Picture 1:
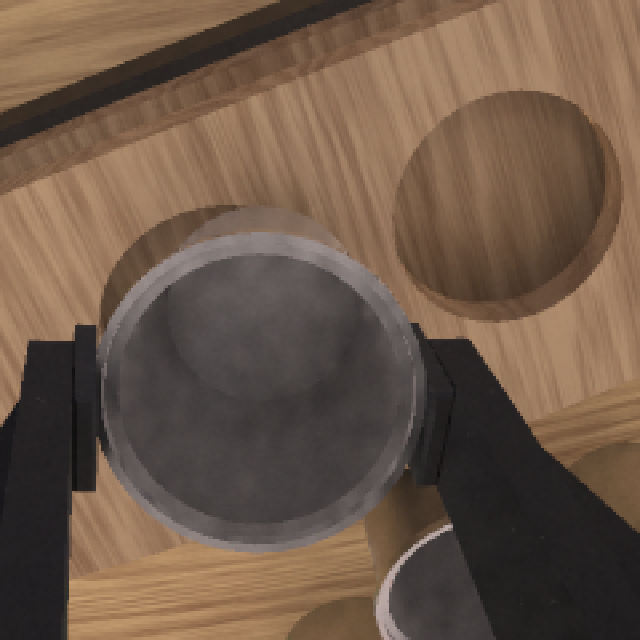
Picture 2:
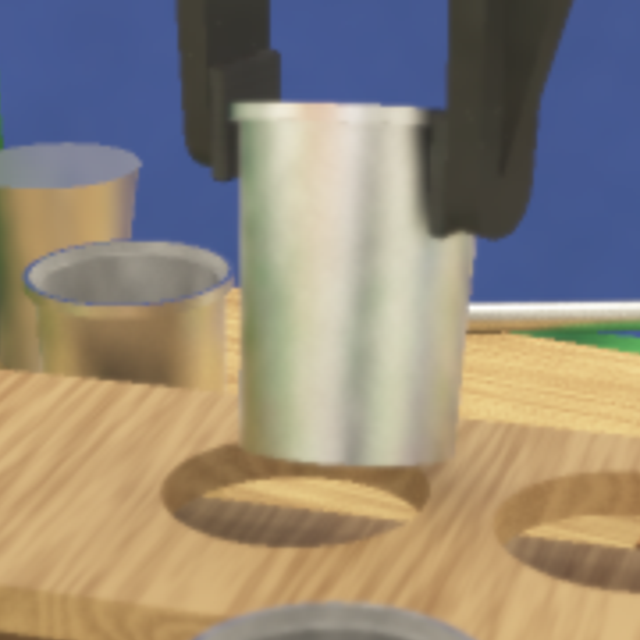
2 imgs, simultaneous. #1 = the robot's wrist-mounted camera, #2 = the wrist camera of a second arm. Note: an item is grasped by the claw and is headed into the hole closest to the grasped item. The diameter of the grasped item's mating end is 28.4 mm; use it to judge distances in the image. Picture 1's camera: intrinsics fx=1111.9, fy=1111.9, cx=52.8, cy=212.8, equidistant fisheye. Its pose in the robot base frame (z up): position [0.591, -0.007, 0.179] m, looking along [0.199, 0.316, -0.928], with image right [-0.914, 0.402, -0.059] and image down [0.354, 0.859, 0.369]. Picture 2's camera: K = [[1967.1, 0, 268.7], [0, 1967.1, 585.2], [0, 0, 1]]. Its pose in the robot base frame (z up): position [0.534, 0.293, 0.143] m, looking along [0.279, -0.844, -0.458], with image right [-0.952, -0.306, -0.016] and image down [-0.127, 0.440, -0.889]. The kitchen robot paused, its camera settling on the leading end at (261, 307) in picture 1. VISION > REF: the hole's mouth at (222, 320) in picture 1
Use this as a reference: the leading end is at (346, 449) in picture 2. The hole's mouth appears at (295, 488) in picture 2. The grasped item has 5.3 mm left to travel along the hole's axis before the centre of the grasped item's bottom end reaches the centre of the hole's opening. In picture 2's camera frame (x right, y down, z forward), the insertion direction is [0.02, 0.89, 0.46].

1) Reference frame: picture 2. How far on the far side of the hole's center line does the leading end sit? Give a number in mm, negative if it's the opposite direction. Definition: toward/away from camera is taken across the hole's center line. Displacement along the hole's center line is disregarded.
+0.6

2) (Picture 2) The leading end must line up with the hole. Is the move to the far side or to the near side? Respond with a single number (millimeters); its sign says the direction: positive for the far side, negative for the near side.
-0.6

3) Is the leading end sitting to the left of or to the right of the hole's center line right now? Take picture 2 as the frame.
Right

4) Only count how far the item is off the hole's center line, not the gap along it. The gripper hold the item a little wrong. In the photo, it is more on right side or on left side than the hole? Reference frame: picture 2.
Right side

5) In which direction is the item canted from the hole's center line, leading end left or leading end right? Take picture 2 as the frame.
Left

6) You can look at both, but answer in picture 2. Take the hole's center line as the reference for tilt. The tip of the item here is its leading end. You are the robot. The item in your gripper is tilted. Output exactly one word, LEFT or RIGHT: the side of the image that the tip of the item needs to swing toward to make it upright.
RIGHT

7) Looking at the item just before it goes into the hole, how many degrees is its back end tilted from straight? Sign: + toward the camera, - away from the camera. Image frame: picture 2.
-16°

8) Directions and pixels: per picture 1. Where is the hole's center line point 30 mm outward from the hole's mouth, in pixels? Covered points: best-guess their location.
(241, 433)

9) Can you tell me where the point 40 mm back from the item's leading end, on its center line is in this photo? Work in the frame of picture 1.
(258, 389)

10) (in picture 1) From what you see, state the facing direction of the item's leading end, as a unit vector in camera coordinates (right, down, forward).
[0.19, -0.13, 0.97]

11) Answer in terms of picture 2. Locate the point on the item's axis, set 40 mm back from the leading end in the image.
(362, 138)

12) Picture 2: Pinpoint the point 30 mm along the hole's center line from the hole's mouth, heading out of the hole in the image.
(292, 270)

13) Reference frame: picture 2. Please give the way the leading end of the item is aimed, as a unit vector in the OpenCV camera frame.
[-0.04, 0.98, 0.20]

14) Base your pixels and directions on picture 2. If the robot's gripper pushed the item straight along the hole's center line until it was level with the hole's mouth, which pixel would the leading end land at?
(346, 486)

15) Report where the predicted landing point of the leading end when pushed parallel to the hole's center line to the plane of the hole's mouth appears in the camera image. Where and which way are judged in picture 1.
(257, 291)

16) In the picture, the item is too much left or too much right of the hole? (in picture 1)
Too much right

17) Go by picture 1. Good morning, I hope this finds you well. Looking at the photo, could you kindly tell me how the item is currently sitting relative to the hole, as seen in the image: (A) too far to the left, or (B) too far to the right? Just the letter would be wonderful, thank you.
B
